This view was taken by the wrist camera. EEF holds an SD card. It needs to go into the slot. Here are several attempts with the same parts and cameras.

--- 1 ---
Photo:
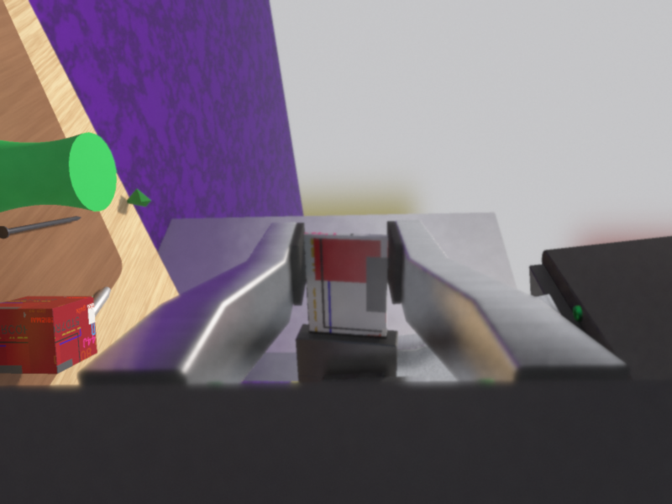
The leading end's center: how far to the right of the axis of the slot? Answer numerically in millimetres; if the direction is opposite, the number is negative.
0.0
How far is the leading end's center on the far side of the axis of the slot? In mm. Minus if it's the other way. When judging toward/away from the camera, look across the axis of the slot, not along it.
0.0
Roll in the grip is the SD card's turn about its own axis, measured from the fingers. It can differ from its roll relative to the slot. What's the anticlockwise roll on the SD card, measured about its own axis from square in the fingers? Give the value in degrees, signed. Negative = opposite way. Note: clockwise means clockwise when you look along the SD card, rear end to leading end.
-9
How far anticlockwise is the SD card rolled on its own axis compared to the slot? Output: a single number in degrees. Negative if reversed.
0
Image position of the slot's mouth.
[347, 333]
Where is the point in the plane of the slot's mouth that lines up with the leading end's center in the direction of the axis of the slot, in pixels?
[347, 333]
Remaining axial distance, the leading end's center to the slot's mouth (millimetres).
0.7 mm

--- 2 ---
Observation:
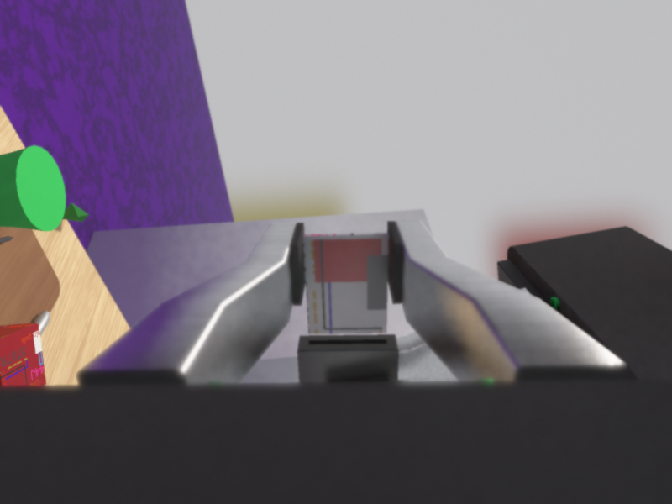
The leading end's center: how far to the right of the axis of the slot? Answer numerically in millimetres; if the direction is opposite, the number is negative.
0.0
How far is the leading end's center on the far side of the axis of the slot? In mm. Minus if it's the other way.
0.0
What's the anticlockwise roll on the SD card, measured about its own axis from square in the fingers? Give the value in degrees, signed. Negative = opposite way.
0
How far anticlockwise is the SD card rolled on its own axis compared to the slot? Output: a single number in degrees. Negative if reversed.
0
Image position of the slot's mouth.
[347, 341]
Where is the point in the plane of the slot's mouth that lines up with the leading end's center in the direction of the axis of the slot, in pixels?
[347, 341]
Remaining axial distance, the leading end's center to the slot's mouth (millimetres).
3.6 mm

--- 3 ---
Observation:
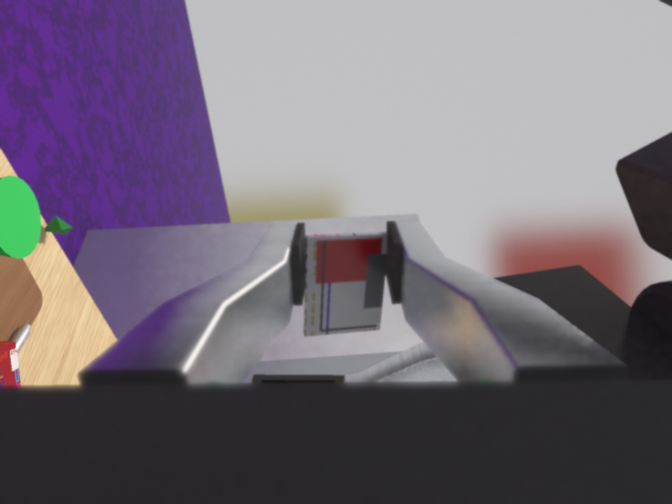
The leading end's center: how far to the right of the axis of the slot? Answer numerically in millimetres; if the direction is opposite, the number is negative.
14.3
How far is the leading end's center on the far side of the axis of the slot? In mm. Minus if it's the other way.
-1.2
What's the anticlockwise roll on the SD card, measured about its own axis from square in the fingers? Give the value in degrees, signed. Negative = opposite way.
15
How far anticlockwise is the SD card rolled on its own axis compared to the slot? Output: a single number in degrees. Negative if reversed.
15
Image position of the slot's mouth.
[298, 382]
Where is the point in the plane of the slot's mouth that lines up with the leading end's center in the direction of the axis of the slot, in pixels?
[342, 383]
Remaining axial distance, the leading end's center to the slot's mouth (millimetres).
19.3 mm

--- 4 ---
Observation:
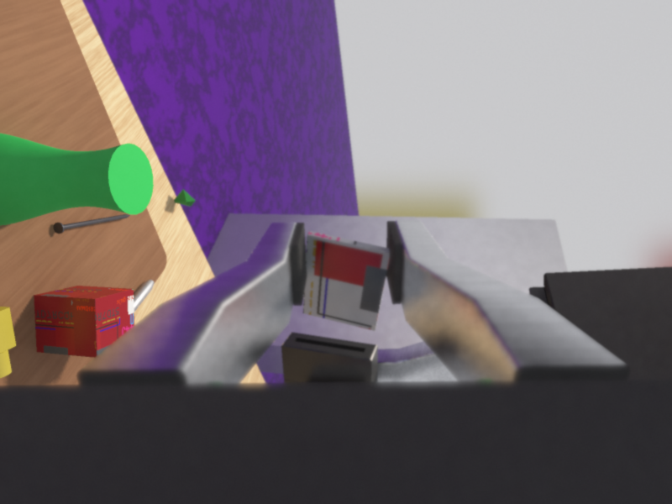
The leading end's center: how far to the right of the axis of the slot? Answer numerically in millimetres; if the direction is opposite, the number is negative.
3.6
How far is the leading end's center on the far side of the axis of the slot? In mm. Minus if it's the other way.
0.0
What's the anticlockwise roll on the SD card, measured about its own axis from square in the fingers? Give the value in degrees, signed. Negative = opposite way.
-14
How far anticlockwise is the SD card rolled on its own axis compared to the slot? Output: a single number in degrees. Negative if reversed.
4
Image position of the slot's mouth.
[329, 344]
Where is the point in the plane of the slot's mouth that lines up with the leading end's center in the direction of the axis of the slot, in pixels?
[339, 344]
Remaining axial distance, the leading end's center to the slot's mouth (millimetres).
9.1 mm

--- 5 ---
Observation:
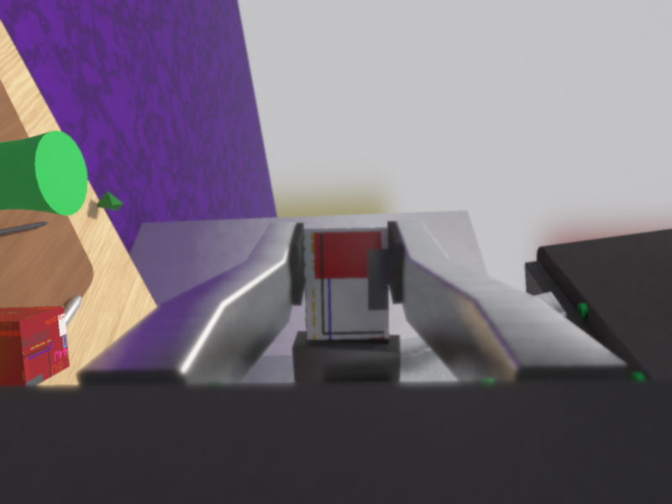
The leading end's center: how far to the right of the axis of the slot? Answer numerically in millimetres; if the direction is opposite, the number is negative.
0.1
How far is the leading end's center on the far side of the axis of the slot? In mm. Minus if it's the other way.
0.1
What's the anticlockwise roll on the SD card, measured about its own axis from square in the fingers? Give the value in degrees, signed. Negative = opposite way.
3
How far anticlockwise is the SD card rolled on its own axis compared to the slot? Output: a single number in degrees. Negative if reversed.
9
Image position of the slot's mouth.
[347, 340]
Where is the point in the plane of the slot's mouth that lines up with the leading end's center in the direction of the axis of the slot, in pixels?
[347, 340]
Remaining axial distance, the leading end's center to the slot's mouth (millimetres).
0.6 mm
